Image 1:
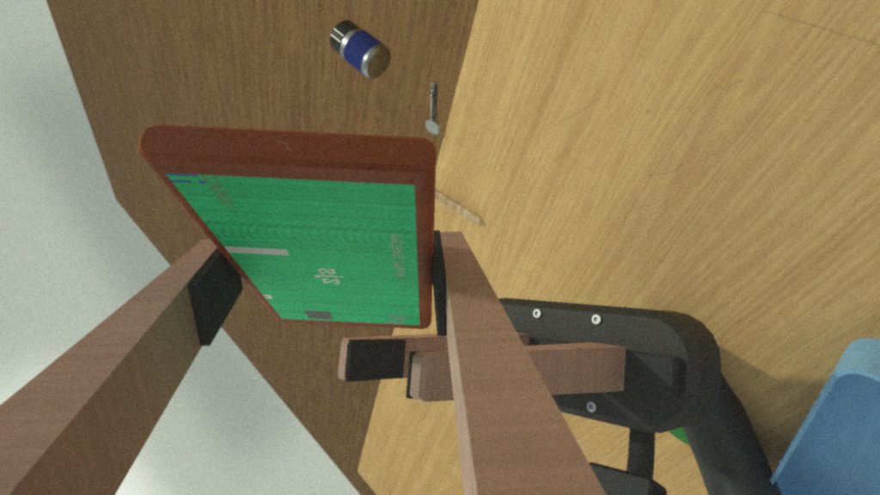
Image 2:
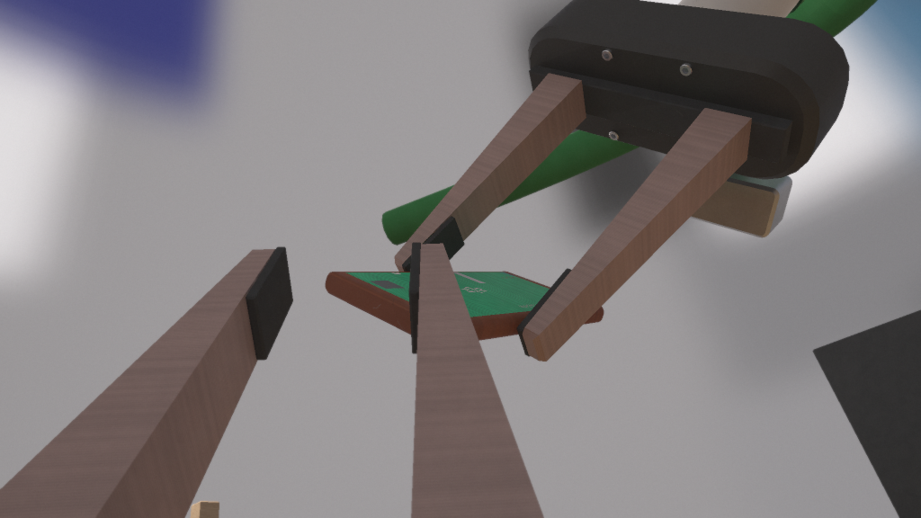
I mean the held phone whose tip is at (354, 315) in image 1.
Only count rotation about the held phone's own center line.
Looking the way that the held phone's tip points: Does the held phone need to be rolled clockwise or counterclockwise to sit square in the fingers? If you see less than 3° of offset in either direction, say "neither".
Counterclockwise
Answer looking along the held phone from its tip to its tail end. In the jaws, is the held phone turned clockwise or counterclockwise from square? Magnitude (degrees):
5° counterclockwise
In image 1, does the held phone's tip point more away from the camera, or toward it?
Away
